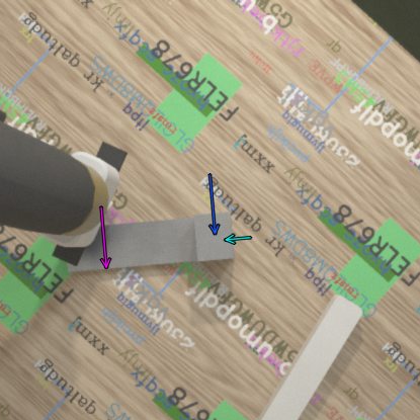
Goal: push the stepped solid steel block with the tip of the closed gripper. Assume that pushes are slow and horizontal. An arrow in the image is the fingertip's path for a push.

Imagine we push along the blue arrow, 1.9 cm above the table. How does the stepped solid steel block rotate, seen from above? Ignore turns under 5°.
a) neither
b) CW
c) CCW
b
